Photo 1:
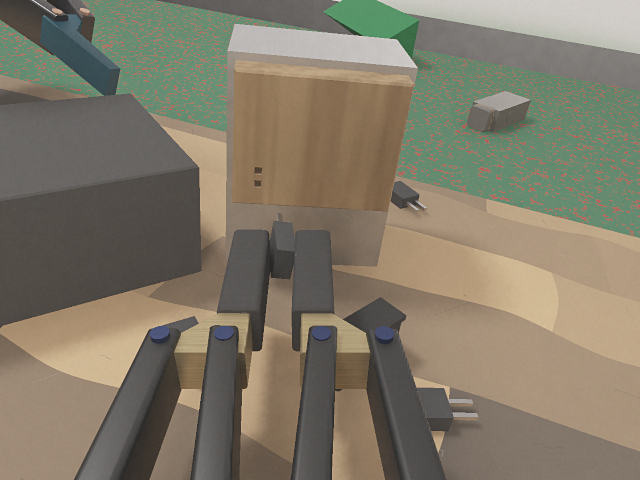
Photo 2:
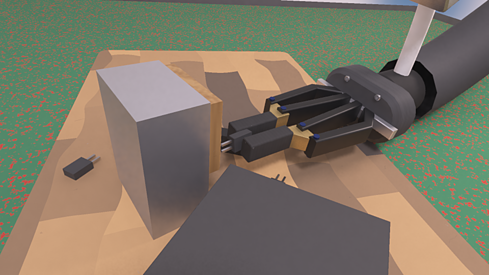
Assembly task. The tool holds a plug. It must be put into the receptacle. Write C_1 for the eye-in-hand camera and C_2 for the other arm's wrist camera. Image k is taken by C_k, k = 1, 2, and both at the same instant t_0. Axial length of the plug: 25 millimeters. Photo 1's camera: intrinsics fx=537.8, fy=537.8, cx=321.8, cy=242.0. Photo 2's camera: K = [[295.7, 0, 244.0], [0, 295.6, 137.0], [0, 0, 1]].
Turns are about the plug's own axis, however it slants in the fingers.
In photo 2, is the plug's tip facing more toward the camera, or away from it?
toward

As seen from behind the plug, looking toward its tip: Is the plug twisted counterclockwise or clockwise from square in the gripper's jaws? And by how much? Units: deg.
12° clockwise

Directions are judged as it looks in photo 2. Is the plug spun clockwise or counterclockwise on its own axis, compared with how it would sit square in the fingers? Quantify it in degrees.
12° counterclockwise

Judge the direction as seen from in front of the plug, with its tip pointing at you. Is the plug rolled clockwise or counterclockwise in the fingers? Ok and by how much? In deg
12° counterclockwise

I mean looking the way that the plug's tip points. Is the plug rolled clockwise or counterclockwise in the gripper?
clockwise
